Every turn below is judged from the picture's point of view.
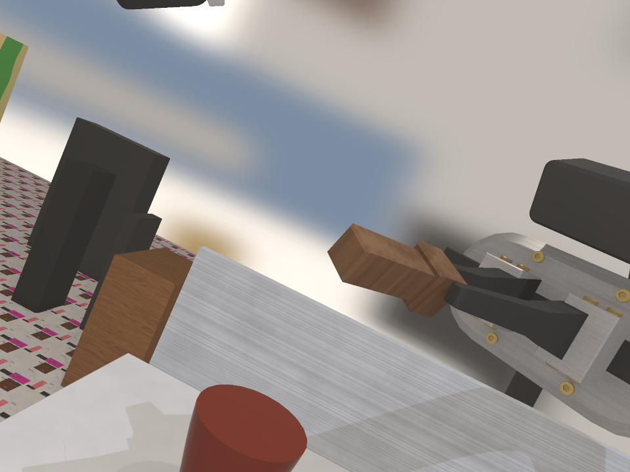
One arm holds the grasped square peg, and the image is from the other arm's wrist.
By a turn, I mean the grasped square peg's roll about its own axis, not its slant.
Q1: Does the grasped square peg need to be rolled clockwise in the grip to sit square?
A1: no
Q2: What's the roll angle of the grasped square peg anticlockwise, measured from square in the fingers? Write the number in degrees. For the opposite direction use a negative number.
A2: -21
